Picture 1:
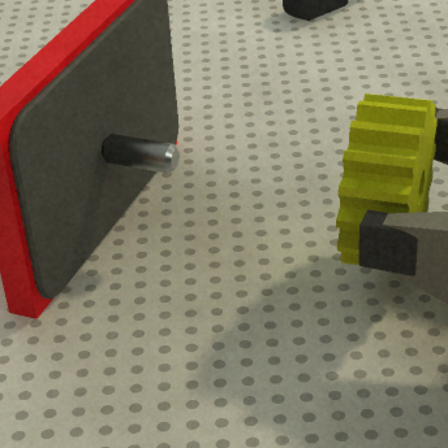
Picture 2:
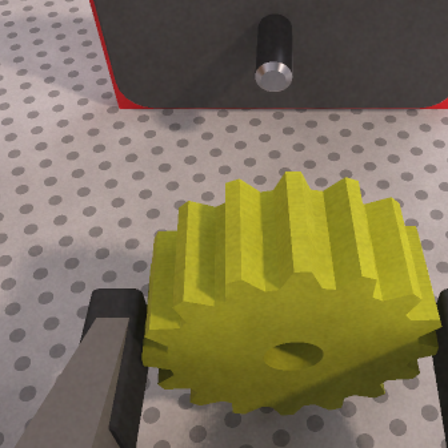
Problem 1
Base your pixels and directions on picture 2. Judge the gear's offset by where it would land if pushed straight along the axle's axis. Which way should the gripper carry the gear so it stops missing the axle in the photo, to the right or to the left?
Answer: It should carry it to the left.

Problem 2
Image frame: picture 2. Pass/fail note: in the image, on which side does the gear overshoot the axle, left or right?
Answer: Right

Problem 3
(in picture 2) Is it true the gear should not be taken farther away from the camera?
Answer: No

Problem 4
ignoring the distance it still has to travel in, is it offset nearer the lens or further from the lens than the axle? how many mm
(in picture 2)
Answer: nearer the lens, 1.5 mm

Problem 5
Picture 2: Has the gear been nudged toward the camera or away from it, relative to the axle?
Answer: Toward it

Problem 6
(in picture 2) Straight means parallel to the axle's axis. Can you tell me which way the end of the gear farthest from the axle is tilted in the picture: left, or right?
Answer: Right

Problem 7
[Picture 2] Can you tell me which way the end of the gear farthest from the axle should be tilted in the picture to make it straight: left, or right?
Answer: Left
